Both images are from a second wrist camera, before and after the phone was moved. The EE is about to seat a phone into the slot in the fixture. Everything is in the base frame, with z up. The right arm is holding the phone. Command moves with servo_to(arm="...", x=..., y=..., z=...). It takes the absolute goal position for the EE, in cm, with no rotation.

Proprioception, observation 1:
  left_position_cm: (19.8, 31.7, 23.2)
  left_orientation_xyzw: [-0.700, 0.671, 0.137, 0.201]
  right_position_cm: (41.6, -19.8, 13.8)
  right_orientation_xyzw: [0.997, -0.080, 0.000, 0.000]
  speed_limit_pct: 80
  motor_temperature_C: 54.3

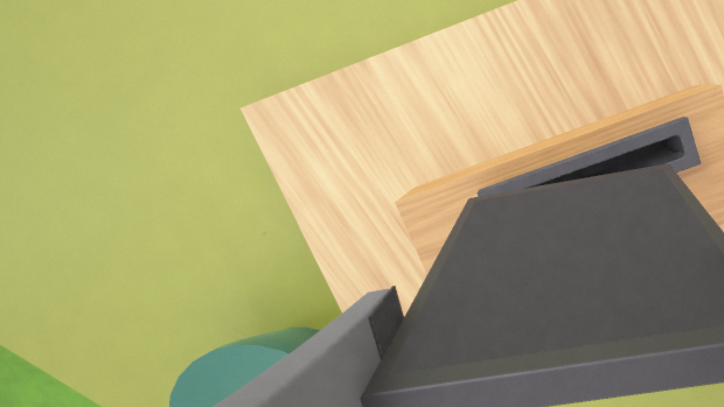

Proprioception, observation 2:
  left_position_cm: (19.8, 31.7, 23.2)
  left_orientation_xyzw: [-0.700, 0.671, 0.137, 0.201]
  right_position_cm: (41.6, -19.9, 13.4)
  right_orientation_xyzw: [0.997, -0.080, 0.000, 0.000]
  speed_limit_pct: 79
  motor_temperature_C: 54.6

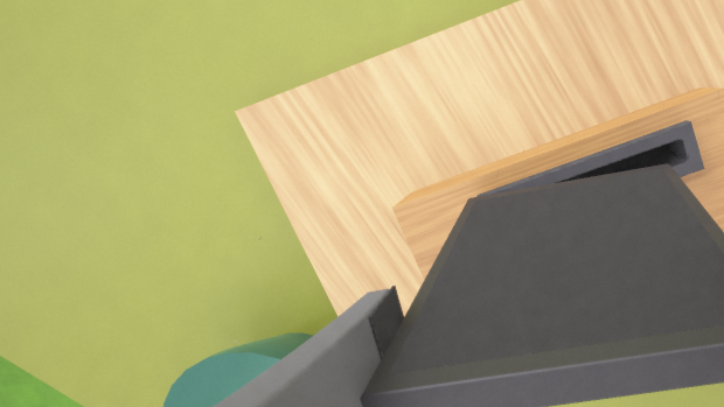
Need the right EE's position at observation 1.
(41.6, -19.8, 13.8)
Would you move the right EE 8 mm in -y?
servo_to(arm="right", x=41.6, y=-20.7, z=13.4)
